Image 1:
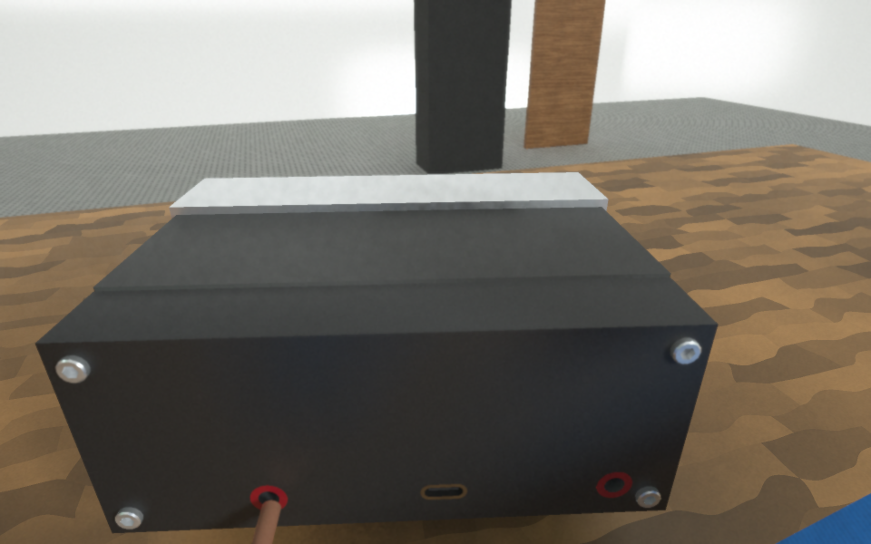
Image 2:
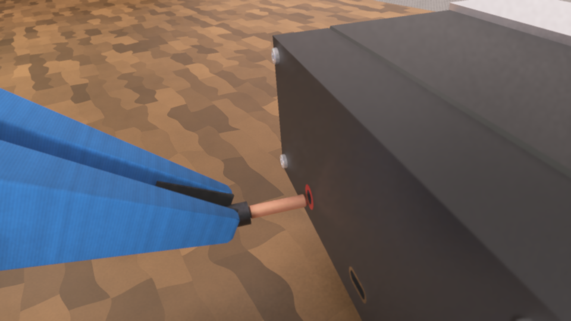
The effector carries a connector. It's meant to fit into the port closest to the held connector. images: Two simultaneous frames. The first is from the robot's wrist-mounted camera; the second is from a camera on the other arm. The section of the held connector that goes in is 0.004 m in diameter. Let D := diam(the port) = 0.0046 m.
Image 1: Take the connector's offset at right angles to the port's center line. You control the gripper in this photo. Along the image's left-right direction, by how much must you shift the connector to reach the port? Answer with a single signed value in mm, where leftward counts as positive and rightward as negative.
+1 mm
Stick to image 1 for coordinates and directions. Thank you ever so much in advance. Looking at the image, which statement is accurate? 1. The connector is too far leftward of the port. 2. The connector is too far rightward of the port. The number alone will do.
2
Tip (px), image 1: (272, 504)
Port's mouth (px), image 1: (268, 498)
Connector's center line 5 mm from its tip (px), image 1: (266, 525)
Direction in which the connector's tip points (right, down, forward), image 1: [-0.04, -0.45, 0.89]
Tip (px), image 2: (305, 200)
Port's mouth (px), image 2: (309, 197)
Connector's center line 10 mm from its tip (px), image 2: (274, 207)
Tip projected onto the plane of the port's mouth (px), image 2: (310, 199)
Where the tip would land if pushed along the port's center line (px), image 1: (273, 499)
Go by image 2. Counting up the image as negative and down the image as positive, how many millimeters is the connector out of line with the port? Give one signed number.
+1 mm
